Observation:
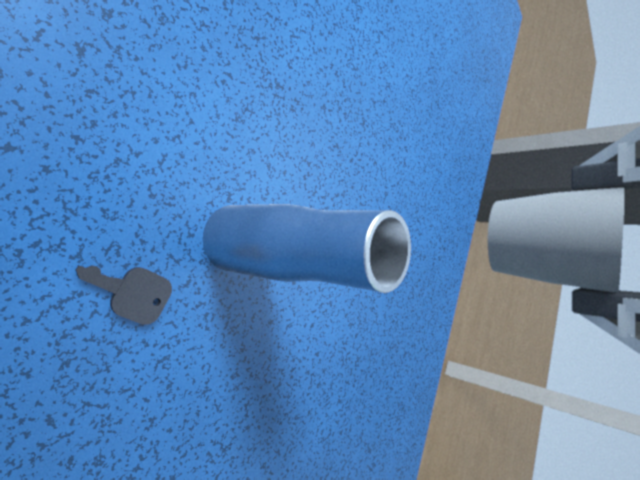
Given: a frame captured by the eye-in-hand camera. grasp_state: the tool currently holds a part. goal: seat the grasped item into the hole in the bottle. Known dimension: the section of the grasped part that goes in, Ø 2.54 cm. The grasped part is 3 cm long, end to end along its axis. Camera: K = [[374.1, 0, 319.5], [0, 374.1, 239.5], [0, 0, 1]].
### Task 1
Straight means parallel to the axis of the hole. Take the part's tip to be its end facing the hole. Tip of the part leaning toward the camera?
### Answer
Yes
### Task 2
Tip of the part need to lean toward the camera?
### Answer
No
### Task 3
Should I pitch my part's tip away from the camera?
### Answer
Yes.
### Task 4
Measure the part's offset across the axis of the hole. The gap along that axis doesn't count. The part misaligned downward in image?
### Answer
No
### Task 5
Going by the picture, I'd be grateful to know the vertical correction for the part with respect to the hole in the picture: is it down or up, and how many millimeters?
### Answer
Down, 7.5 mm
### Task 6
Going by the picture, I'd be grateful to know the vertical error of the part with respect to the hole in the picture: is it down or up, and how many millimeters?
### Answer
Up, 7.5 mm
